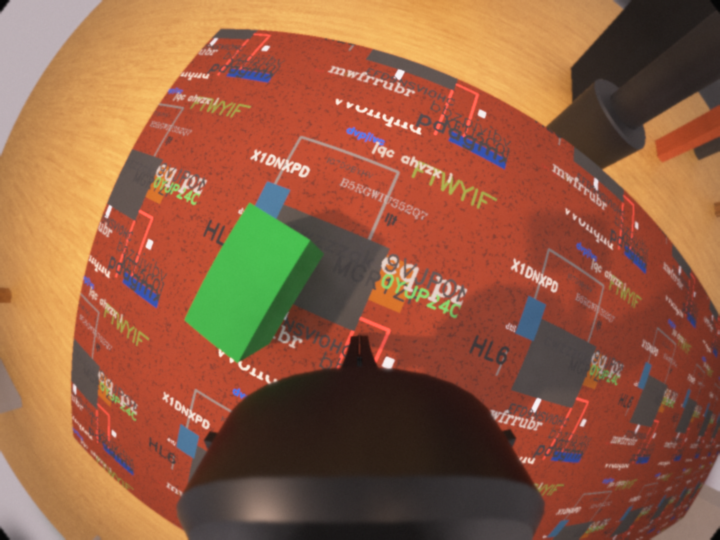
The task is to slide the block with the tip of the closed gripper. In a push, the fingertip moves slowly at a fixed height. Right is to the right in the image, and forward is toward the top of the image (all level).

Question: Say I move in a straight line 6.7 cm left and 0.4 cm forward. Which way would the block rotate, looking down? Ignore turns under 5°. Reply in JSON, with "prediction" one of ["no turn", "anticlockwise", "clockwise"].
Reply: {"prediction": "clockwise"}

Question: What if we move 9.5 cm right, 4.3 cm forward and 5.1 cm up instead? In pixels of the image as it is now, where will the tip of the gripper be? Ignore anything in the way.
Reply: [551, 261]
